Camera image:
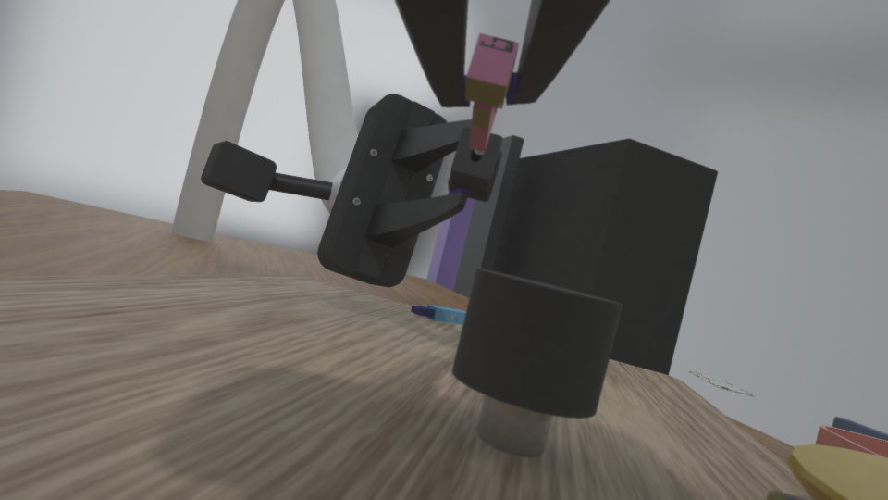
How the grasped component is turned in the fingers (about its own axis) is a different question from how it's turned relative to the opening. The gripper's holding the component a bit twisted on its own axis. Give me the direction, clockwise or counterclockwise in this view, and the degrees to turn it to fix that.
Counterclockwise, 19°
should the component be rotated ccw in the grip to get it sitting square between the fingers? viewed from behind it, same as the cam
yes
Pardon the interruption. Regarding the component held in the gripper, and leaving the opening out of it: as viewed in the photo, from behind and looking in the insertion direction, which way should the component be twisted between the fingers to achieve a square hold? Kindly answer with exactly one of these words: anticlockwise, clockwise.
anticlockwise
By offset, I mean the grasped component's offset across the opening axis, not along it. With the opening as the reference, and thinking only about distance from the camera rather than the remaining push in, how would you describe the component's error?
Closer to the camera than the target
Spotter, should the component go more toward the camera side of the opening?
No
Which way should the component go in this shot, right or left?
It should go left.
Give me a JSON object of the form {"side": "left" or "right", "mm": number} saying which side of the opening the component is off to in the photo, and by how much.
{"side": "right", "mm": 1}
